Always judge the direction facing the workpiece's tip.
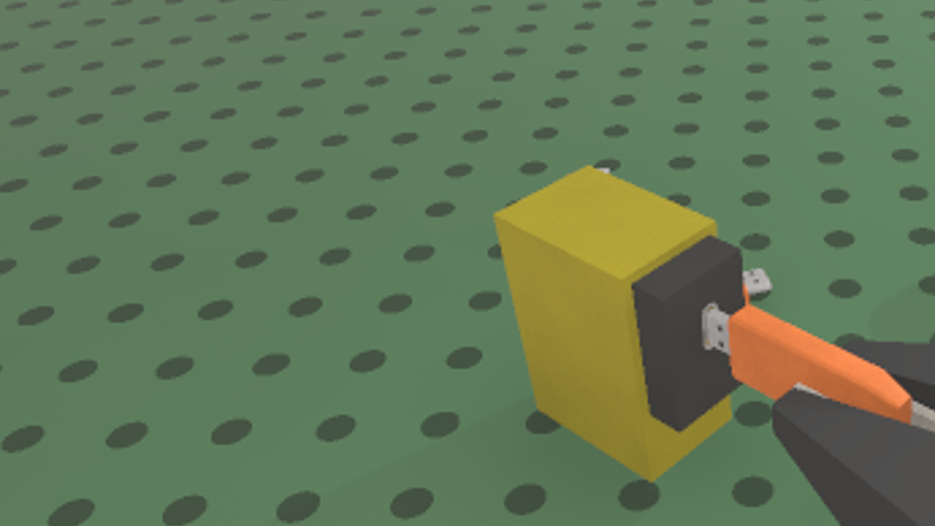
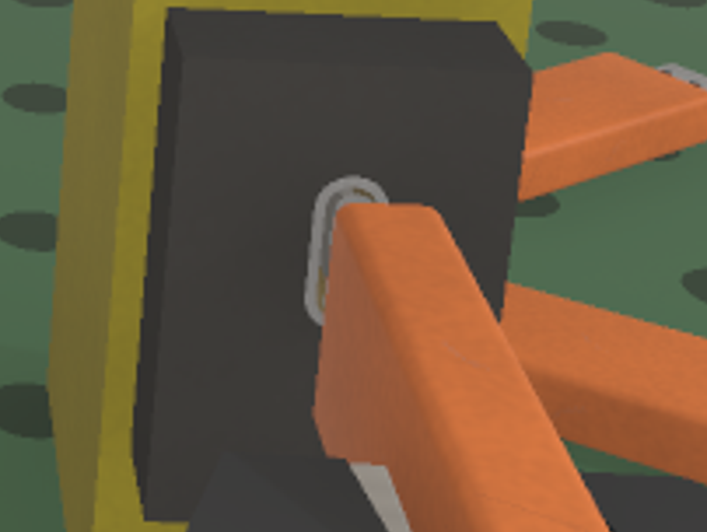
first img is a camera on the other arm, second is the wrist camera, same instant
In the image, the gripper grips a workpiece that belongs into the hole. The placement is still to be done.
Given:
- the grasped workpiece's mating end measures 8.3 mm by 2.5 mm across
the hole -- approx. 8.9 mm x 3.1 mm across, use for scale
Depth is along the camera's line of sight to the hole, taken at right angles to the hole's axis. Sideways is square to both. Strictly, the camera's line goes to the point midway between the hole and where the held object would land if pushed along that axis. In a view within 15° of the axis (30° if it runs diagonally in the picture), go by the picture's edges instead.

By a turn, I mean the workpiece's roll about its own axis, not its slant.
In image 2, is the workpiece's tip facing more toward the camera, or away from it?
away

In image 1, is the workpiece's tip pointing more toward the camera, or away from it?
away
